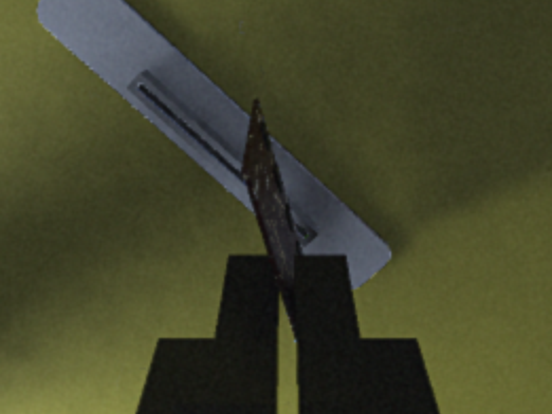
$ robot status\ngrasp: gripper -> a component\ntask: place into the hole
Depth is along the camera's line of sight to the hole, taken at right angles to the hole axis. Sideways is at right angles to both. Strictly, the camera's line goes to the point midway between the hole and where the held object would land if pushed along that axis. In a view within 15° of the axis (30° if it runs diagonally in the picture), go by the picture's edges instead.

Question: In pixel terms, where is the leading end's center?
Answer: (287, 206)

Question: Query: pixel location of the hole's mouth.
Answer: (225, 163)

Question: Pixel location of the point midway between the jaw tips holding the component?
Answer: (287, 270)

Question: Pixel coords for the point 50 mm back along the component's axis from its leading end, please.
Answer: (288, 300)

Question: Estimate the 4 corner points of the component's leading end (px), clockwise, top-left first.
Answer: (255, 104), (260, 102), (315, 295), (311, 296)

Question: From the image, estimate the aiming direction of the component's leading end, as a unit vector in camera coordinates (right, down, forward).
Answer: [0.00, -0.39, 0.92]

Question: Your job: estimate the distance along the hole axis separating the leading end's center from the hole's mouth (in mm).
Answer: 10.0 mm

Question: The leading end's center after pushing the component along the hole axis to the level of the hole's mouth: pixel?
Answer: (290, 195)

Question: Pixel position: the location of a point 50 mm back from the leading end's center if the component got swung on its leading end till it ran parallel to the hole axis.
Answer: (270, 287)

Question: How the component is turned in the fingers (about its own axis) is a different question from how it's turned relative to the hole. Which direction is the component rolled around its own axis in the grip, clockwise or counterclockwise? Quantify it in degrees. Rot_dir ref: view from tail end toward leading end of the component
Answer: Counterclockwise, 14.3°

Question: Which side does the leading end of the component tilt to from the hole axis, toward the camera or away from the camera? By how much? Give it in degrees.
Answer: Toward, 2.3°

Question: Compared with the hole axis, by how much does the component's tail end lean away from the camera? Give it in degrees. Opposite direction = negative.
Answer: 2.3

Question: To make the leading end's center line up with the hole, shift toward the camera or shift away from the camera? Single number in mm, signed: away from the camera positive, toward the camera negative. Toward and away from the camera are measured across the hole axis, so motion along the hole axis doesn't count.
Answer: -2.5

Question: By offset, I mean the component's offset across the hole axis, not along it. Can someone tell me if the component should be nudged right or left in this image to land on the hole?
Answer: It should be nudged left.

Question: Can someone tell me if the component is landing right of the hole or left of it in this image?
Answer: It's landing right of it.

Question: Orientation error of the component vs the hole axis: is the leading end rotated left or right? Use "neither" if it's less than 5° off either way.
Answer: Left

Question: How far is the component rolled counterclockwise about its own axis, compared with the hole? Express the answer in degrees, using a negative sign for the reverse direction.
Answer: -32.4

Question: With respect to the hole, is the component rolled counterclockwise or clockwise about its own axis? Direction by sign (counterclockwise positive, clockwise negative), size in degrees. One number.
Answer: -32.4
